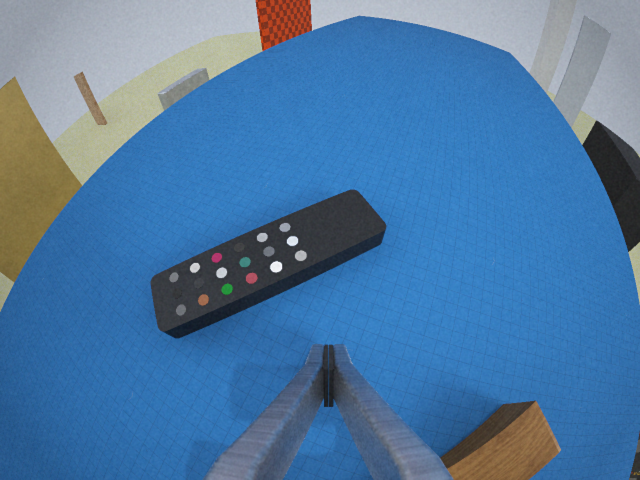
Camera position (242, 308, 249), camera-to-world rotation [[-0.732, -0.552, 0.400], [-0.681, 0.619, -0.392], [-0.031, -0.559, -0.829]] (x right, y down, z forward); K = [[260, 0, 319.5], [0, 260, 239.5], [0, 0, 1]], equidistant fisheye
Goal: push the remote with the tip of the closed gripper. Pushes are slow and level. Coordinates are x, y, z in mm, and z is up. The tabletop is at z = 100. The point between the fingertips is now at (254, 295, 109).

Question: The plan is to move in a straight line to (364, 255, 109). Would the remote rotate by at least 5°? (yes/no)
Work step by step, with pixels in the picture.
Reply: The push goes from (328, 362) to (253, 210).
In the picture, it goes mostly up.
The center of mass is at (265, 261).
The push's line passes right of the center of mass.
Pushing up, right of the center of mass, turns it counterclockwise.
Answer: yes

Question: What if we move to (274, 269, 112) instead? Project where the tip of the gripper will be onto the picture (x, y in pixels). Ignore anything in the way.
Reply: (332, 302)

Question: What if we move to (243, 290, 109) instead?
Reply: (351, 366)

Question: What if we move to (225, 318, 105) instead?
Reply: (341, 427)

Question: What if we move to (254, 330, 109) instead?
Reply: (282, 408)

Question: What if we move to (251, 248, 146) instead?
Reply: (403, 274)
